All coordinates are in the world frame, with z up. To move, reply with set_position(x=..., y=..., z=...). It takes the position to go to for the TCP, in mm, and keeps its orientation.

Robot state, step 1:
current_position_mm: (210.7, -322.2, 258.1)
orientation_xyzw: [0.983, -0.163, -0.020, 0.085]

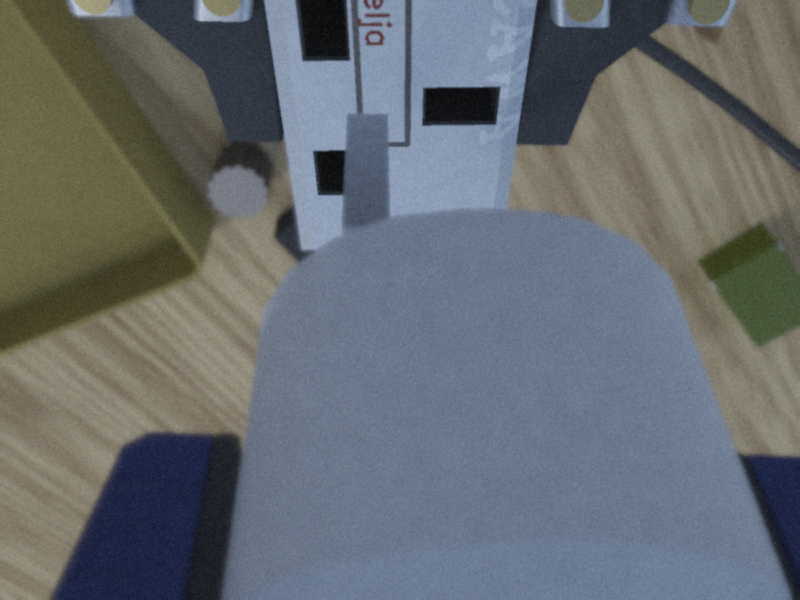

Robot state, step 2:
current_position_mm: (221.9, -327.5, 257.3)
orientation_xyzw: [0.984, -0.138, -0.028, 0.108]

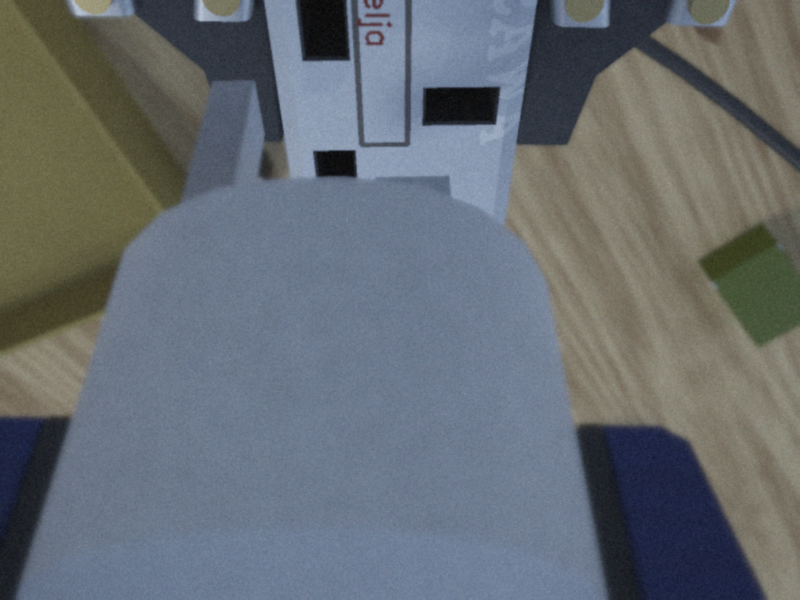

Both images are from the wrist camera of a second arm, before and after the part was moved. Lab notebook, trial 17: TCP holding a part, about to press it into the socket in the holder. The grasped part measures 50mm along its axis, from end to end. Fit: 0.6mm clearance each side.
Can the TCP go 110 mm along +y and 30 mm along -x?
set_position(x=191.9, y=-217.5, z=257.3)
